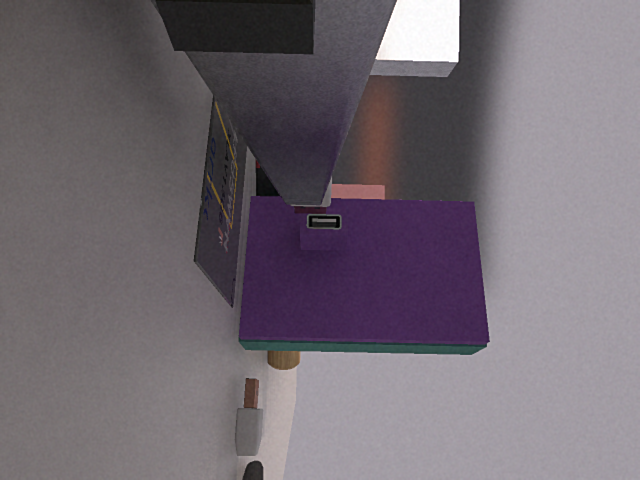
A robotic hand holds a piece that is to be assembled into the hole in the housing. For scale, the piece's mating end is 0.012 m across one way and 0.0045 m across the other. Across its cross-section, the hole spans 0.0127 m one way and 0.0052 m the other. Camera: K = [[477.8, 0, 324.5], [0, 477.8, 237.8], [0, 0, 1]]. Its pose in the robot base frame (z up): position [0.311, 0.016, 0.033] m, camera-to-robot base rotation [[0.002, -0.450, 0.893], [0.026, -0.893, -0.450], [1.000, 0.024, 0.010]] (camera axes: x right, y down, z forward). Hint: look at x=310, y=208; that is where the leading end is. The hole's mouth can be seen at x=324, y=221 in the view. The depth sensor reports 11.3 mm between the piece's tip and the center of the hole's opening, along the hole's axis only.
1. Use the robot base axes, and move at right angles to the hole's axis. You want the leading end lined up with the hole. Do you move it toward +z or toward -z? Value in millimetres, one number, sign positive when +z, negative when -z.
5

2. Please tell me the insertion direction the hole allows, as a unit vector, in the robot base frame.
[0.66, -0.75, 0.00]

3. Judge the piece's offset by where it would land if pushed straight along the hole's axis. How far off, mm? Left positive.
5 mm

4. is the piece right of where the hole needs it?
no

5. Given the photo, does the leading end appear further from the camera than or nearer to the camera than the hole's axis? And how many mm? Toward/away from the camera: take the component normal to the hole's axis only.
0 mm

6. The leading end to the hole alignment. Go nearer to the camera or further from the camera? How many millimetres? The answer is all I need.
0 mm

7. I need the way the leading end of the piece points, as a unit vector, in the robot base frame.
[0.68, -0.74, 0.00]

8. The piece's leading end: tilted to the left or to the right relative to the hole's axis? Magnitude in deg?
0.2° right

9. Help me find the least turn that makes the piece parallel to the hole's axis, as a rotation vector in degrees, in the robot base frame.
[0, 0, -1]

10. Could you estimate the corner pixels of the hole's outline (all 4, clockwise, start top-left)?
x=308, y=215, x=339, y=216, x=339, y=227, x=308, y=227

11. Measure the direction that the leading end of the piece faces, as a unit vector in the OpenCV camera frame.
[-0.02, 0.35, 0.94]

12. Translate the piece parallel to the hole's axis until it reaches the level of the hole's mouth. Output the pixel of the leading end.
x=310, y=220
